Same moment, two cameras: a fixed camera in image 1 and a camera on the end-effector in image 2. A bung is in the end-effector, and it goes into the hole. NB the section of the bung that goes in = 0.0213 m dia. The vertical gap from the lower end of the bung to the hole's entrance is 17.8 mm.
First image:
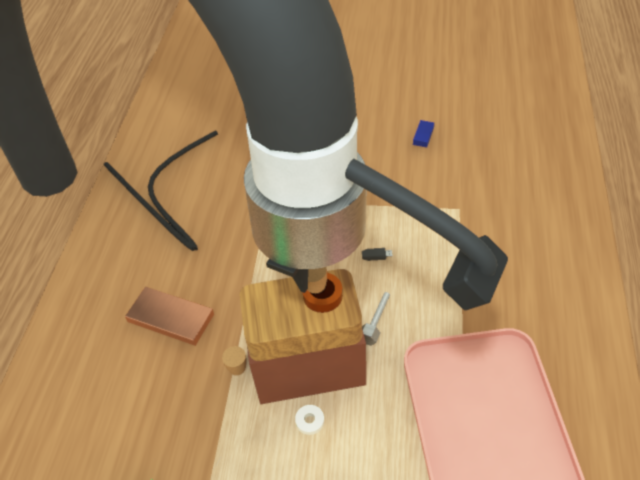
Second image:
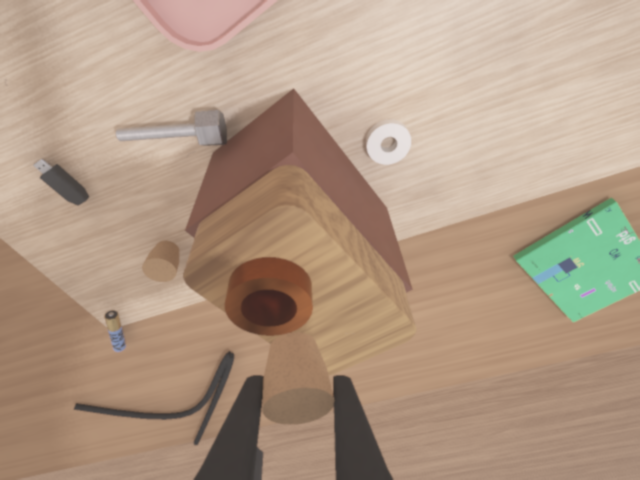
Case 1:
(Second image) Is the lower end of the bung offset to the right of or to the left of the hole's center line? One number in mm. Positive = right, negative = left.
9.5
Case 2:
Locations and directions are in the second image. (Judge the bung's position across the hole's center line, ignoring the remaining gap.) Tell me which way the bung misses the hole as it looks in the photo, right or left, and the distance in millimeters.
Right, 9.5 millimeters
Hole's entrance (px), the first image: (322, 288)
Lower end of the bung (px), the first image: (315, 284)
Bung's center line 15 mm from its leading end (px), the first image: (313, 274)
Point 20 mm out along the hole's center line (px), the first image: (320, 274)
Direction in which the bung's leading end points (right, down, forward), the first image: [0.10, 0.58, 0.81]
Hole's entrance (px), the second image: (269, 308)
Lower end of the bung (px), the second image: (293, 347)
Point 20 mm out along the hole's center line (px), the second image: (265, 352)
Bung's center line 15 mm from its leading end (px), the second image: (296, 385)
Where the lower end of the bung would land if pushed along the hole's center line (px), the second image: (293, 308)
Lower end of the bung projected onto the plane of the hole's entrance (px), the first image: (316, 296)
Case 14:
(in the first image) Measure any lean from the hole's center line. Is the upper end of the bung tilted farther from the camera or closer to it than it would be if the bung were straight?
closer
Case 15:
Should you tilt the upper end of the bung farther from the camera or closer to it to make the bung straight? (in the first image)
farther
